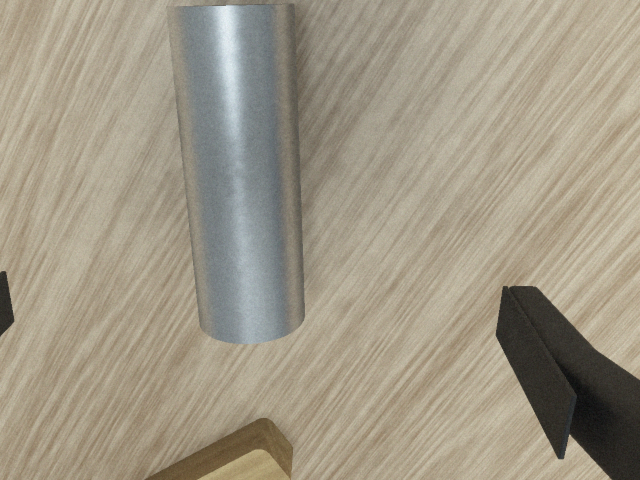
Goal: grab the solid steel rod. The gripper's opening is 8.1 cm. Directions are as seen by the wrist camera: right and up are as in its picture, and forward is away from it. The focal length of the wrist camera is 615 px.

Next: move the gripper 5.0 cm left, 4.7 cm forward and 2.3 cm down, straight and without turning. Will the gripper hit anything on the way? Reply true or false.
false

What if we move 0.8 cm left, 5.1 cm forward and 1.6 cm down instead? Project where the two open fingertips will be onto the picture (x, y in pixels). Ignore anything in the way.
(83, 340) and (409, 349)

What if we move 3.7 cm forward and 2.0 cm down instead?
(93, 368) and (451, 378)

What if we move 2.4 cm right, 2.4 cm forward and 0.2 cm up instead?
(188, 274) and (581, 286)

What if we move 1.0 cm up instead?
(10, 236) and (498, 250)

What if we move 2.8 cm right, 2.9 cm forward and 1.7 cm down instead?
(210, 361) and (590, 372)
